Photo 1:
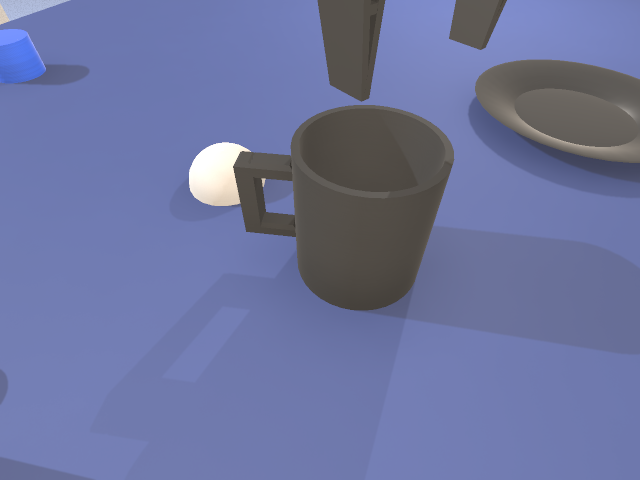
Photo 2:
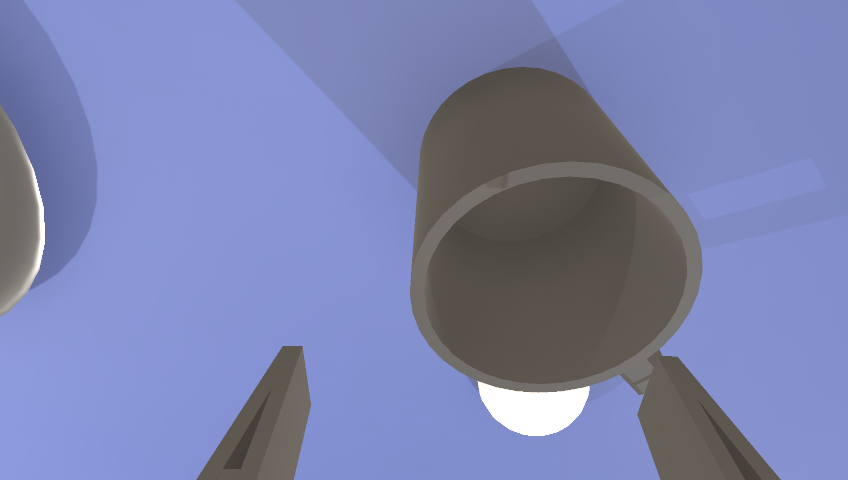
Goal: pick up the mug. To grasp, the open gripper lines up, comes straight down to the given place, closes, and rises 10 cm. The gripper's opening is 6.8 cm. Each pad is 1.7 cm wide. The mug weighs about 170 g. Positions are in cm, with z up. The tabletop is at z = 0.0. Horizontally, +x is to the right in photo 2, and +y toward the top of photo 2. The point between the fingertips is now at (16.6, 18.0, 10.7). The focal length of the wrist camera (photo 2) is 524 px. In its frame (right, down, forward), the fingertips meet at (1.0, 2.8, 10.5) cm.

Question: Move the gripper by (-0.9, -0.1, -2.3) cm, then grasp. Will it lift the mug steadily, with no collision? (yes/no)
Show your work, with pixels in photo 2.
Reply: Open fingertips: (289, 305) and (575, 313)
Their height above the table: 8.4 cm
Way in: clear.
Between the pads: nothing. They close 0.6 cm short of it.
Answer: no

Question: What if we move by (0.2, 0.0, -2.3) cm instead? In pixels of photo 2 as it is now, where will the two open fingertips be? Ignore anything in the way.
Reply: (337, 303) and (623, 311)

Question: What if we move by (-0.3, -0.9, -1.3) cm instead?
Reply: (311, 361) and (607, 369)

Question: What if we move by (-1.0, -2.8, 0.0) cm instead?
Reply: (276, 461) and (573, 470)

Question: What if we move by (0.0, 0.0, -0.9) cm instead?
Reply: (316, 344) and (632, 353)

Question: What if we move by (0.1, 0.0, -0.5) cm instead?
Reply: (316, 358) and (643, 367)
